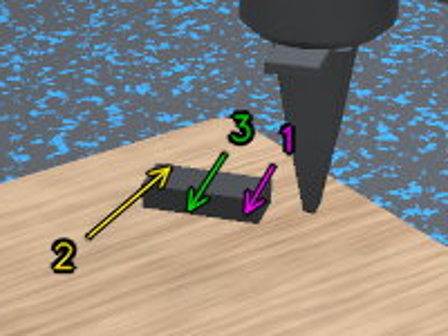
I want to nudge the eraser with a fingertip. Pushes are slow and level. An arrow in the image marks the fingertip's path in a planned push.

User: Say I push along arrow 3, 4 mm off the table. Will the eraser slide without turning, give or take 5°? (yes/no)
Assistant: no
